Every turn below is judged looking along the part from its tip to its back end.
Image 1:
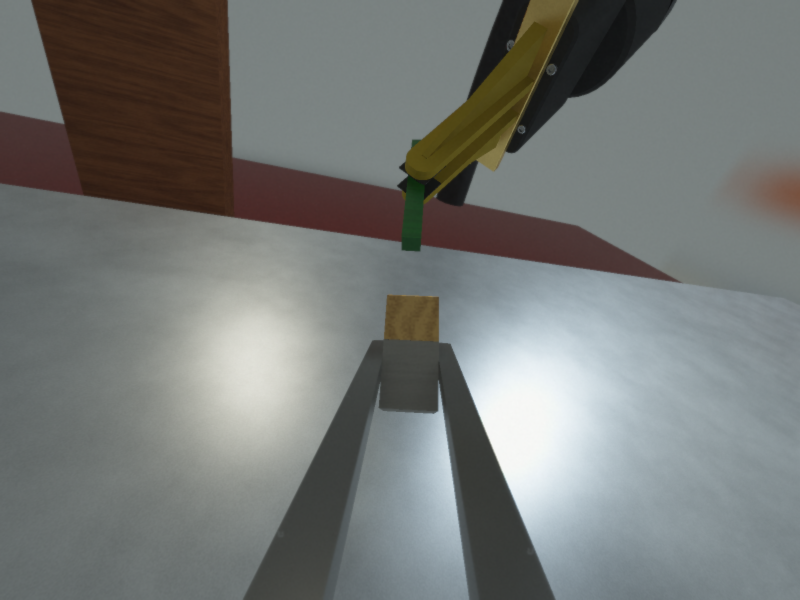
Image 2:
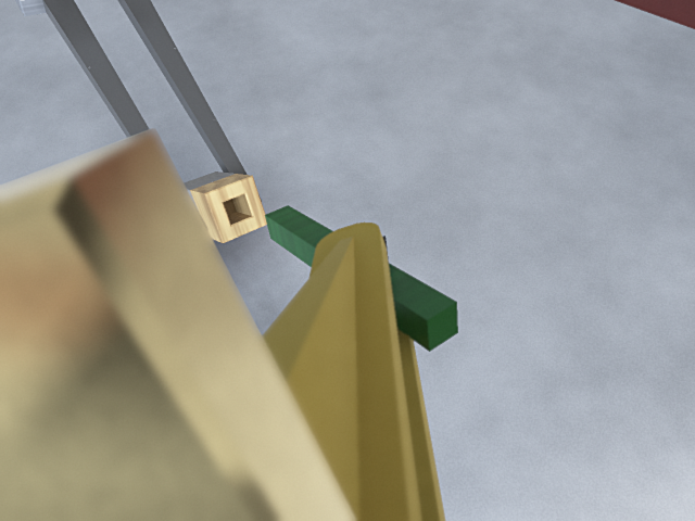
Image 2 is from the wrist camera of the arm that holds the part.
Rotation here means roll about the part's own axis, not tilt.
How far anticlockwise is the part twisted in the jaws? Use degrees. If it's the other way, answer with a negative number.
6
